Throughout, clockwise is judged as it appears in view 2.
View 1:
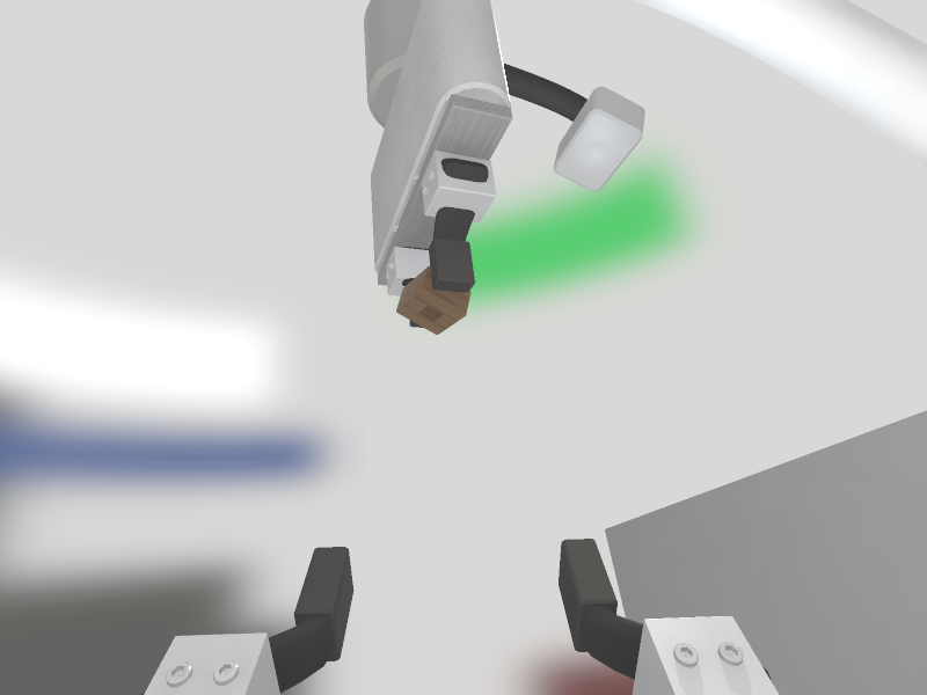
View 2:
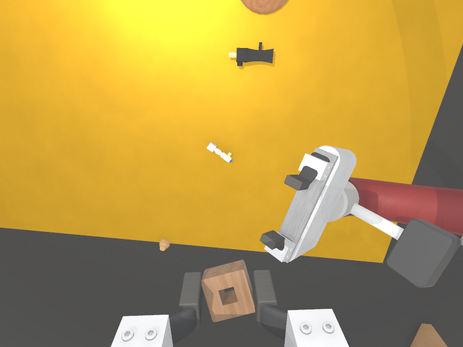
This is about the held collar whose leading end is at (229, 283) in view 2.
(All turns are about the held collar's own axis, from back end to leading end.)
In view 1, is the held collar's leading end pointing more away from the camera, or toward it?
toward
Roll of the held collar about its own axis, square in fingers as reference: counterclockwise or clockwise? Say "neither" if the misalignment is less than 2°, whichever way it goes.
counterclockwise
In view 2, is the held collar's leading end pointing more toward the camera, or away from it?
away
